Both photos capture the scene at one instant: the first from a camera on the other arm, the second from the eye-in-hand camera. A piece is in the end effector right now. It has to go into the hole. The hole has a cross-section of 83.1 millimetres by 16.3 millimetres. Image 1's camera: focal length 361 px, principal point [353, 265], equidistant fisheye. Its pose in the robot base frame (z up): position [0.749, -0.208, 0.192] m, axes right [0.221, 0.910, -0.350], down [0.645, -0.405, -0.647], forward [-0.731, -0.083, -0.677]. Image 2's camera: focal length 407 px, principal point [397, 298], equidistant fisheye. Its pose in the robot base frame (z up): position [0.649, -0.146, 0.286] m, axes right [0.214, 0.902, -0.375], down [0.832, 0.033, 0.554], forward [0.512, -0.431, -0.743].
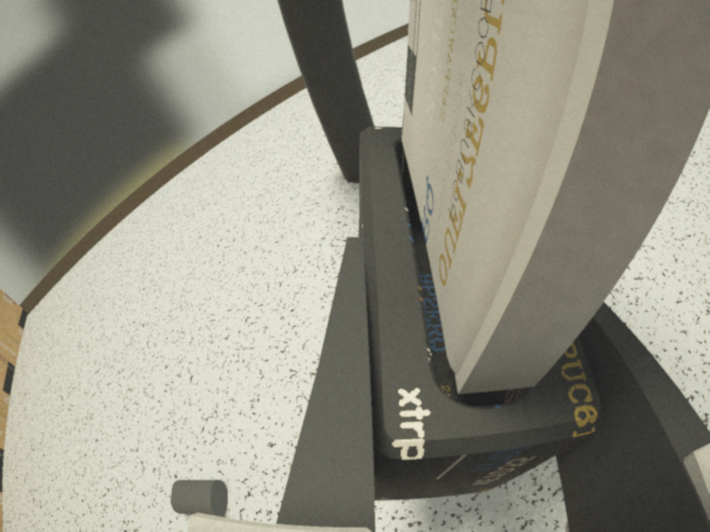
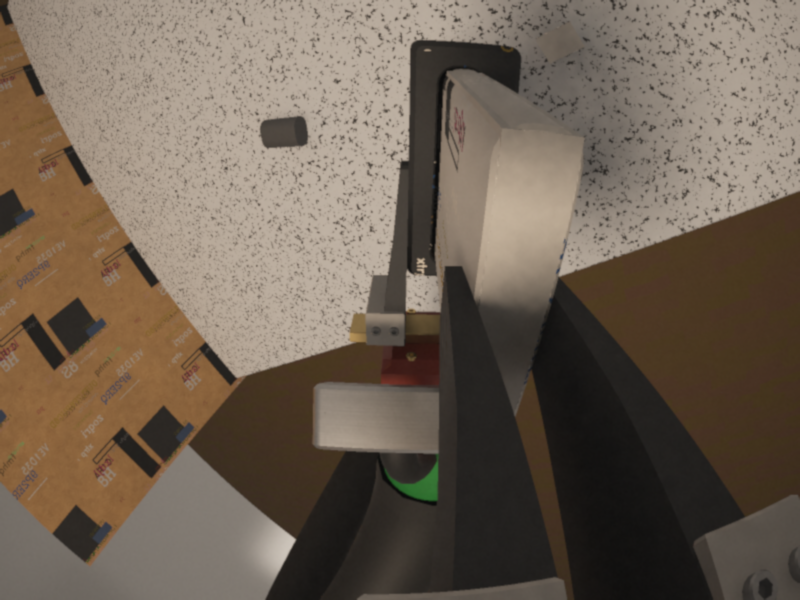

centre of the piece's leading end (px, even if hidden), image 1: [450, 213]
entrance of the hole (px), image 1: [446, 221]
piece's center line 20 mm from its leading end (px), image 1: [467, 129]
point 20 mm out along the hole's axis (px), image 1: [463, 138]
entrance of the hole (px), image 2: [456, 174]
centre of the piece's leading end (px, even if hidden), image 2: [458, 175]
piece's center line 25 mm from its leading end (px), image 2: [466, 200]
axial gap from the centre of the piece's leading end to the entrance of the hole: 1.8 mm
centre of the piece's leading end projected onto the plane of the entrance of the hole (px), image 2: [457, 173]
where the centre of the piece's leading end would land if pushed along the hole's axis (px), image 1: [449, 219]
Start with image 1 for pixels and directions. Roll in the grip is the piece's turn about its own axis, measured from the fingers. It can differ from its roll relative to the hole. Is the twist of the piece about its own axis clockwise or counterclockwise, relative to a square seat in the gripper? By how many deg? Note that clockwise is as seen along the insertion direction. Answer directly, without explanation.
0°
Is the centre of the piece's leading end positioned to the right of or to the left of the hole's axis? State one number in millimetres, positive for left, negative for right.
-0.4
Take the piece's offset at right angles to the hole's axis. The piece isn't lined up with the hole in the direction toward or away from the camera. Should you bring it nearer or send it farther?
Nearer
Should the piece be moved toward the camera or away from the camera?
toward the camera
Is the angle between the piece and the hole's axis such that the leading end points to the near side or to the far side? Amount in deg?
0°
